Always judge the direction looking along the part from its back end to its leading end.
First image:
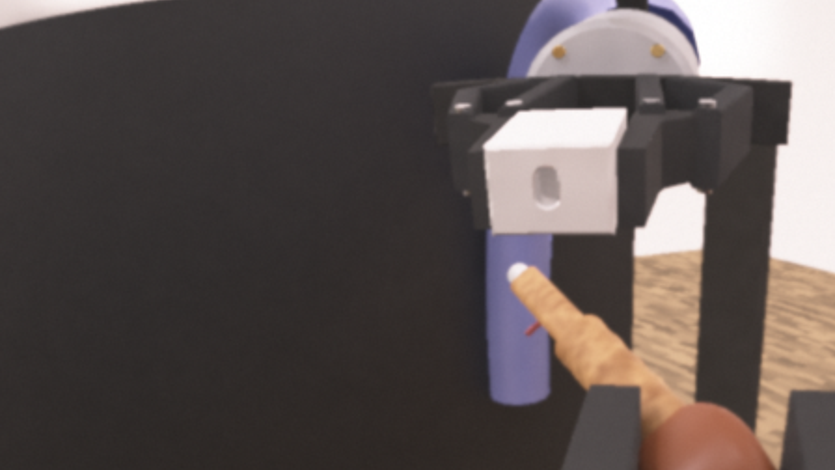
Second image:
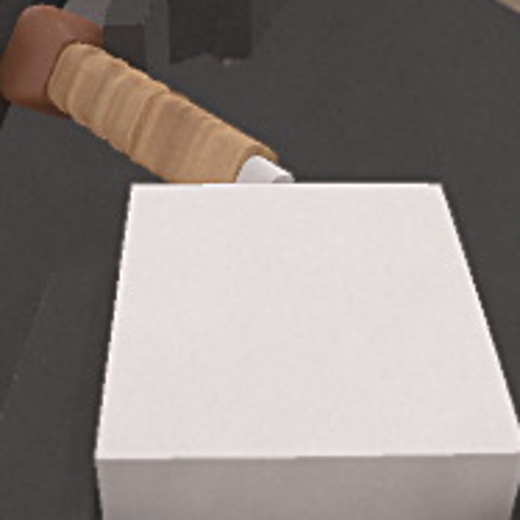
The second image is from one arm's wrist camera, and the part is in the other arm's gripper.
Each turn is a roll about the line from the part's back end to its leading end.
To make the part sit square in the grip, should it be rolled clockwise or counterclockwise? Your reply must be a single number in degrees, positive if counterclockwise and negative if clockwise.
-29.7
